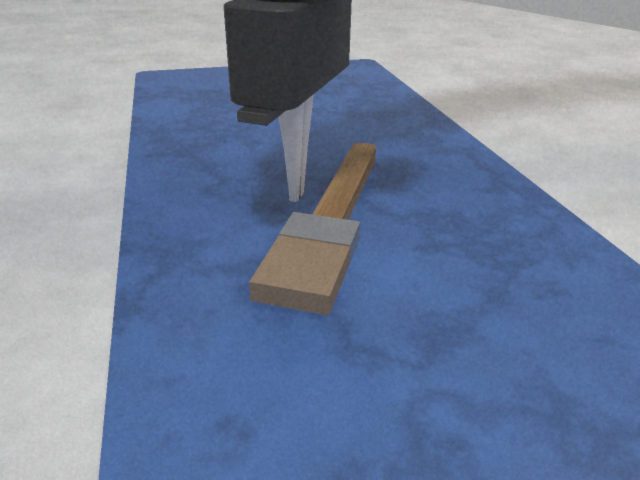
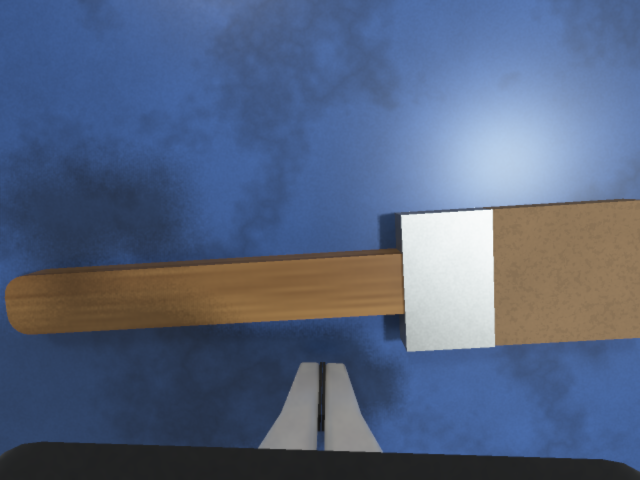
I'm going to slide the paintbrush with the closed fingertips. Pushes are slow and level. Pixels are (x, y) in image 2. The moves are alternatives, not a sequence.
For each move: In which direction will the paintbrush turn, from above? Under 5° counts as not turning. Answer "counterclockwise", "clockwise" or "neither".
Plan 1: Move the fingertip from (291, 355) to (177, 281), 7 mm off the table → clockwise
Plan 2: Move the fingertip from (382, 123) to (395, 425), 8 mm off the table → clockwise
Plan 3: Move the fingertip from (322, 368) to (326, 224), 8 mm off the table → clockwise
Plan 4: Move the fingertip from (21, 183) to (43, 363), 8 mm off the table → counterclockwise
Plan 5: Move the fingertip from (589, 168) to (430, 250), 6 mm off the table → clockwise
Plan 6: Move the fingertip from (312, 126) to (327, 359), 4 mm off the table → counterclockwise
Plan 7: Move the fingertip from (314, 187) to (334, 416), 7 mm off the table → counterclockwise
